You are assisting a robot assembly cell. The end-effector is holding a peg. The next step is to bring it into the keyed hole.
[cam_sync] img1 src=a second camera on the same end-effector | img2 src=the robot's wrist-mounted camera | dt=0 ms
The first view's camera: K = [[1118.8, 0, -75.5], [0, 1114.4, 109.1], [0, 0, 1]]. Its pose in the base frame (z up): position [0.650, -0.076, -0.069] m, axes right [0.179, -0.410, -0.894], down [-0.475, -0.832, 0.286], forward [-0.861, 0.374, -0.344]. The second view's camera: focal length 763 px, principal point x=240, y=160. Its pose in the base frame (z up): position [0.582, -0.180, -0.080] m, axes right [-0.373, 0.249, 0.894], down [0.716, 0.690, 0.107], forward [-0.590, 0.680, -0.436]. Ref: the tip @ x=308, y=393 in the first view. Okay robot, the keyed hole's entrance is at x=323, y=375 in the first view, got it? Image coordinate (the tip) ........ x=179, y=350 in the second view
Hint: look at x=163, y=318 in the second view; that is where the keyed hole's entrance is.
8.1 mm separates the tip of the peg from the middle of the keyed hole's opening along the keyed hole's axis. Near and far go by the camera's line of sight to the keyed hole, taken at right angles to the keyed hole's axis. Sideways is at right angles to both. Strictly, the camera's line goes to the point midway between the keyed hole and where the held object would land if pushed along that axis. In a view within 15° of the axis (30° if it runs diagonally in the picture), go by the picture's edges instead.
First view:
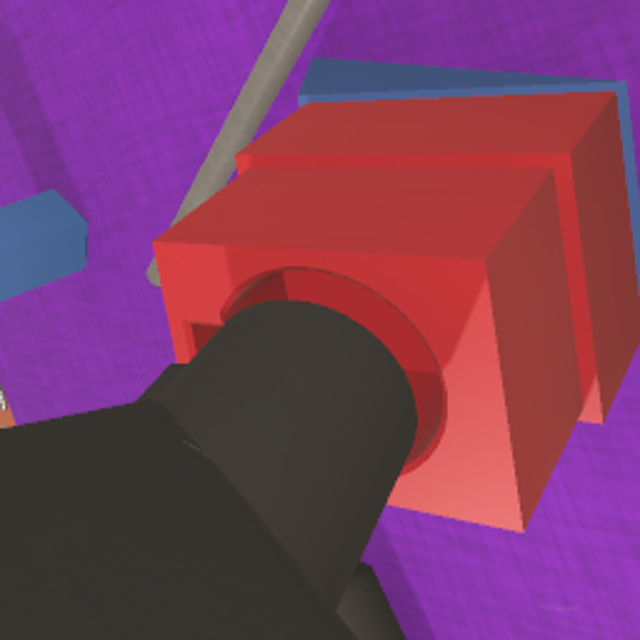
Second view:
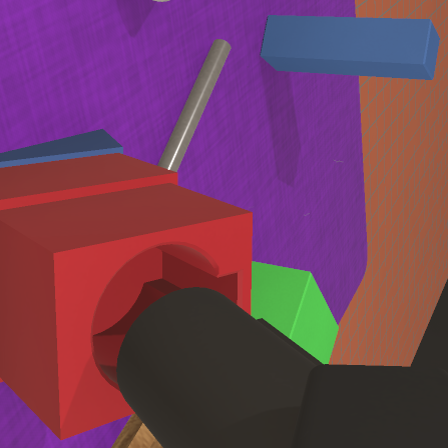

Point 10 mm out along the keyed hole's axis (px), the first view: x=288, y=416
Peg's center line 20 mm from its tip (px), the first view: x=248, y=482
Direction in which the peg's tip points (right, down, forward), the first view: [0.57, -0.24, 0.79]
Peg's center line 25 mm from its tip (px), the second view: x=259, y=428
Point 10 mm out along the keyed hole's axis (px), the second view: x=195, y=338
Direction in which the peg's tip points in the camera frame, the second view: [-0.52, -0.24, 0.82]
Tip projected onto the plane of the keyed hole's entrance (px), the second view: x=153, y=333
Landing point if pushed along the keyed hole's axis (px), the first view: x=335, y=360
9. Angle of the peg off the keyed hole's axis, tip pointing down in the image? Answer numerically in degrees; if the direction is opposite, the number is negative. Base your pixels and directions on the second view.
-7
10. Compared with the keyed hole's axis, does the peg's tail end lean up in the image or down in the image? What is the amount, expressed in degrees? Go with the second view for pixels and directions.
Down, 7°
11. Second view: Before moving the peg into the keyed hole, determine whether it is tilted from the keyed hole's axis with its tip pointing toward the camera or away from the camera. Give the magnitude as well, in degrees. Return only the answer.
Away, 3°
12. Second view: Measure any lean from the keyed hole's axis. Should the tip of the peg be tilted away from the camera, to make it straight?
No
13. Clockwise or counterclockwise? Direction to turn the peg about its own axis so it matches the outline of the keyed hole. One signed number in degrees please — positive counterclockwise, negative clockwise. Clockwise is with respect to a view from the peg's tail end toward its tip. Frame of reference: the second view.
0
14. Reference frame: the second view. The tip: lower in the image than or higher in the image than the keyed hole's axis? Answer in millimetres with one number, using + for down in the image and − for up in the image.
+3.0
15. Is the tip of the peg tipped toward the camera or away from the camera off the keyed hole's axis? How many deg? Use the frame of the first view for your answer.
Away, 7°
